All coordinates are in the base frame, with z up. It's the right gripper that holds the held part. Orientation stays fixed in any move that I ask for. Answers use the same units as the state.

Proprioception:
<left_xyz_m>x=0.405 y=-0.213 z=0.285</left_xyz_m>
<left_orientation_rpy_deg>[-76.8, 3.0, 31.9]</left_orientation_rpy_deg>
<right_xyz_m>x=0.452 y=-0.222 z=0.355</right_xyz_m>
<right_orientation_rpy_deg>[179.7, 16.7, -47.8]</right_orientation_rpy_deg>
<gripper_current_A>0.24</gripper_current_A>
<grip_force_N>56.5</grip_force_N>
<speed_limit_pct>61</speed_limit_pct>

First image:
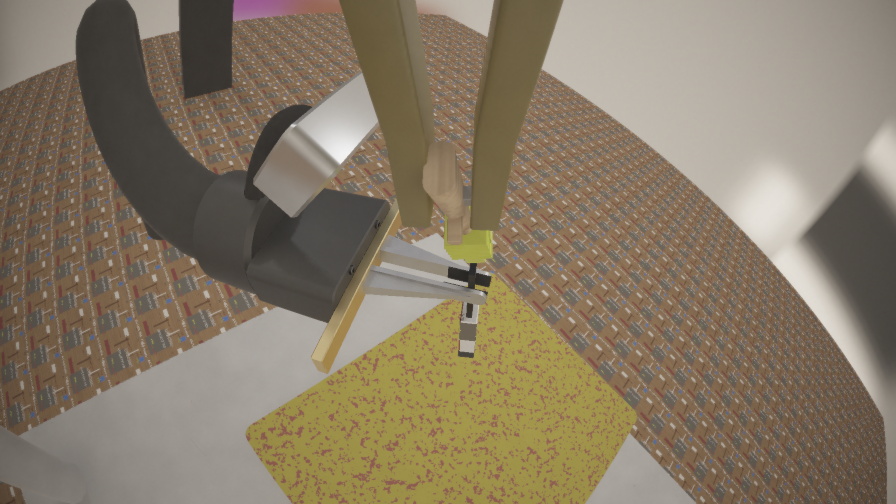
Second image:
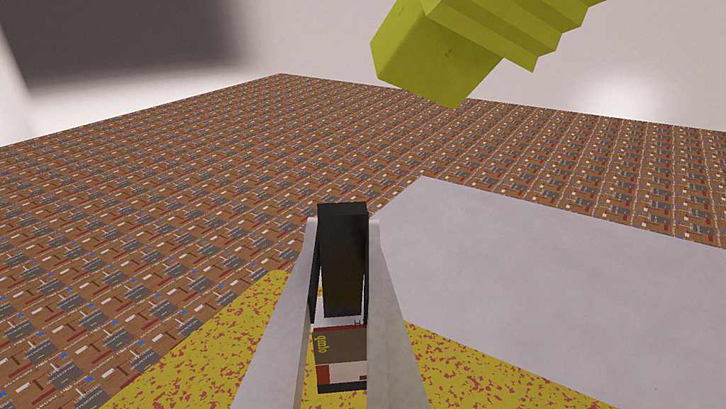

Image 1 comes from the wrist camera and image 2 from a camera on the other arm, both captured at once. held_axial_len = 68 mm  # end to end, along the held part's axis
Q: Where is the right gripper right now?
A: x=0.452 y=-0.222 z=0.355

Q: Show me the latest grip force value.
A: 56.5 N
